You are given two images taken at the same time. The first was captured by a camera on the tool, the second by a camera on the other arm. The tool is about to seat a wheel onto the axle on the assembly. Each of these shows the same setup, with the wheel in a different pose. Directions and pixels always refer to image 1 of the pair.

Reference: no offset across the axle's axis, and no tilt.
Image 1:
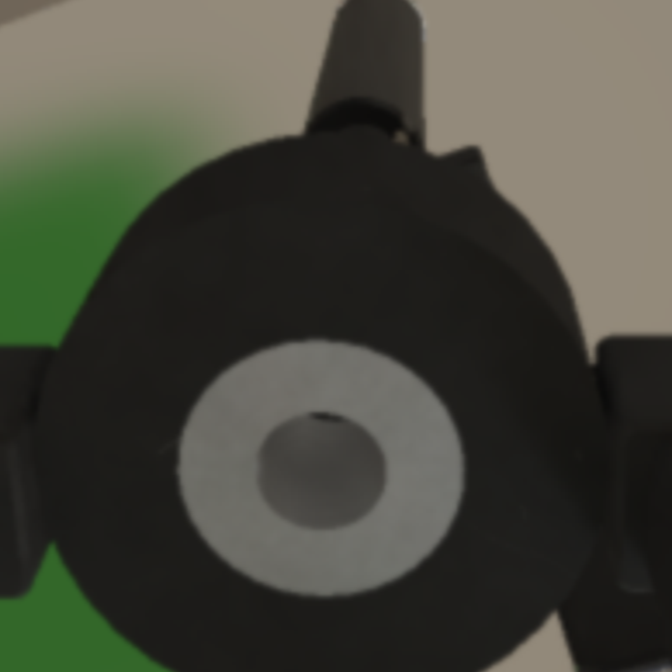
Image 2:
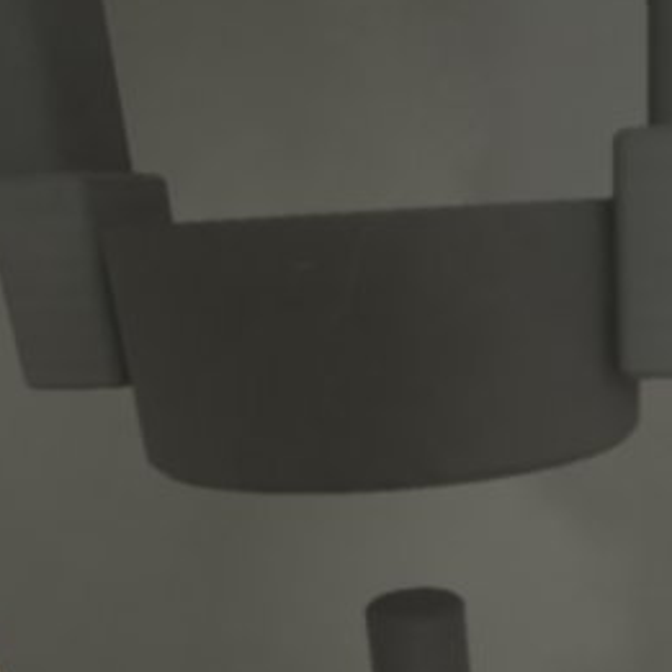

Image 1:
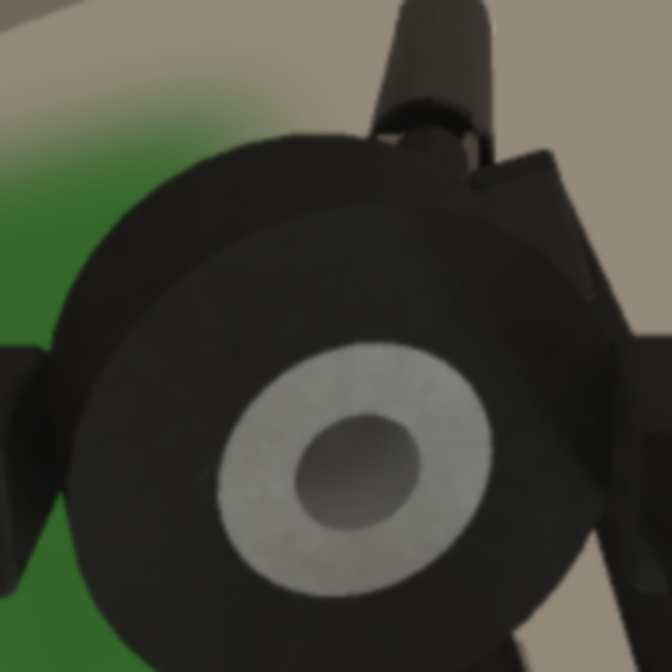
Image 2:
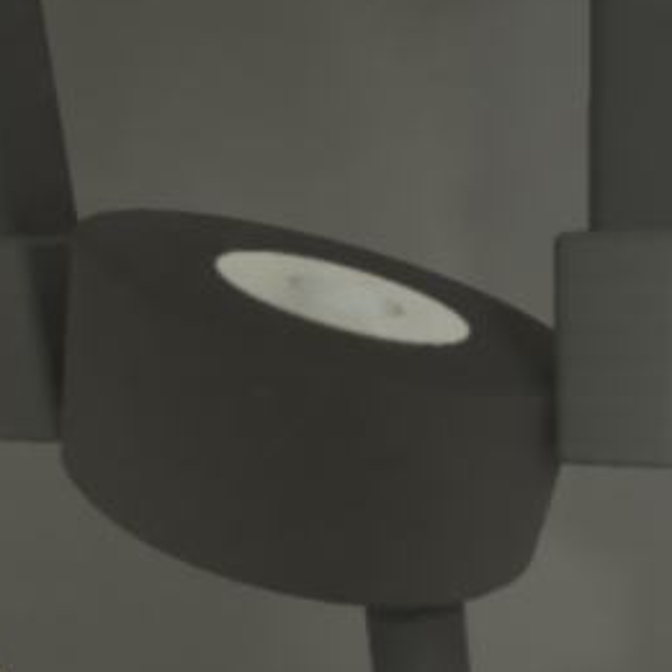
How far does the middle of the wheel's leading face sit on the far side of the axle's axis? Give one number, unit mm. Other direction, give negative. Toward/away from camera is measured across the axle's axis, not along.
2.1
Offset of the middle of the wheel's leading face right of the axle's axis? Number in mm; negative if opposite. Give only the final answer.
-7.8
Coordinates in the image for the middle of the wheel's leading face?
(299, 369)
